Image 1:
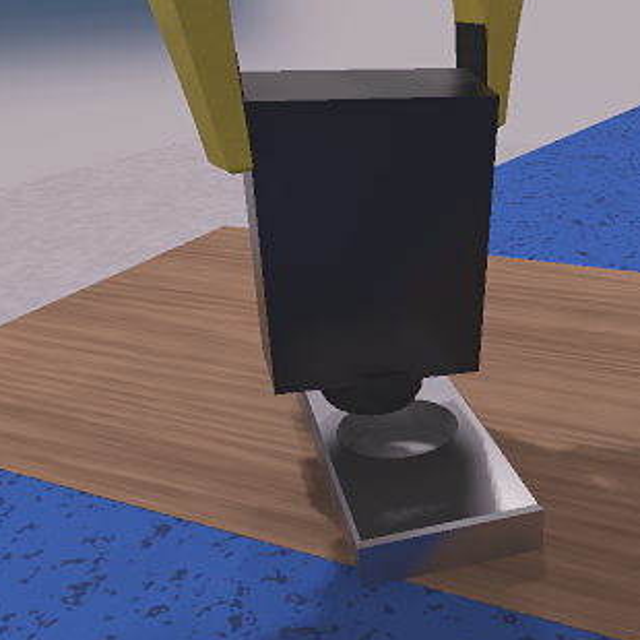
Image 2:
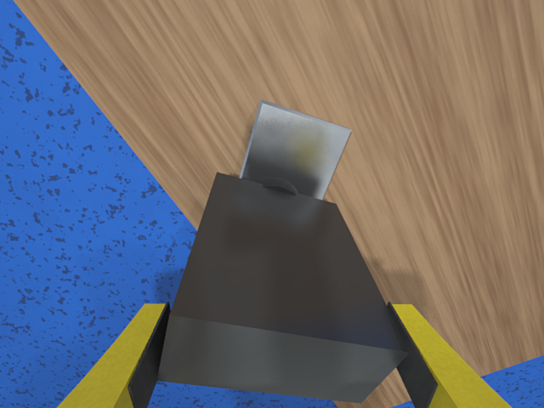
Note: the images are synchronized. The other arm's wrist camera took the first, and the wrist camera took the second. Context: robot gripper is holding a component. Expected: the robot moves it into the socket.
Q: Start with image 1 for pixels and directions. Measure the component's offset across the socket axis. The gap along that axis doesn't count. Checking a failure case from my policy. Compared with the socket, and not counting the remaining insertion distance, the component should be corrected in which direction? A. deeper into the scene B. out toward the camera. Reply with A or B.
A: B
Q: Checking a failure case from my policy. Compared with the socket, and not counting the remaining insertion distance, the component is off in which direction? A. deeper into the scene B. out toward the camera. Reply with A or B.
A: A
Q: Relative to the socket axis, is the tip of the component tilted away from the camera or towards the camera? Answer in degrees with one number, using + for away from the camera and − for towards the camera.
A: 5
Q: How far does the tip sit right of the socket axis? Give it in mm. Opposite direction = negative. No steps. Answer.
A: -7
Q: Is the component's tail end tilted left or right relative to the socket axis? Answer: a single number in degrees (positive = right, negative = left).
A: 4
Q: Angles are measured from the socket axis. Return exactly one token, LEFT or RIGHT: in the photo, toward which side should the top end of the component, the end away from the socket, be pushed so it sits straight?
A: LEFT
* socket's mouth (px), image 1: (397, 426)
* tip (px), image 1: (370, 389)
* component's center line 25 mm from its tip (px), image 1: (368, 309)
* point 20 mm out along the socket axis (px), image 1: (391, 360)
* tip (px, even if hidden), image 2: (269, 201)
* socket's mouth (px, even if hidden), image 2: (270, 218)
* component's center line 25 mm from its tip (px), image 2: (272, 231)
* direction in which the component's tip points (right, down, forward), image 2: [-0.04, -0.51, 0.86]
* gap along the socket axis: 7 mm
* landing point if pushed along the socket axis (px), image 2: (269, 196)
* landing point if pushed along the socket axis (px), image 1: (372, 410)
